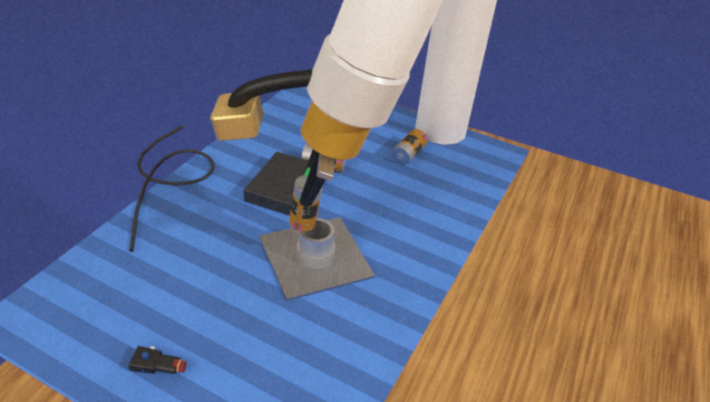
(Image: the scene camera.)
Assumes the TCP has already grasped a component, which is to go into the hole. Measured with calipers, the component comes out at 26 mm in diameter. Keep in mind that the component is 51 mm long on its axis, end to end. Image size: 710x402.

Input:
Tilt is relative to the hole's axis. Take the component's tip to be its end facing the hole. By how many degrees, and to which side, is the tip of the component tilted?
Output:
6° to the left

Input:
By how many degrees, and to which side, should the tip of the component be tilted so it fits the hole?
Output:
6° to the right

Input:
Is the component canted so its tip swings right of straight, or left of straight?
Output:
Left

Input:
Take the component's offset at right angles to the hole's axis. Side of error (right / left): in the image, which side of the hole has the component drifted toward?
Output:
Left

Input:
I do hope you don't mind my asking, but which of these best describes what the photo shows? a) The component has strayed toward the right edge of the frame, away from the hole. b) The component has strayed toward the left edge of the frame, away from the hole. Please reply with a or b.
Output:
b
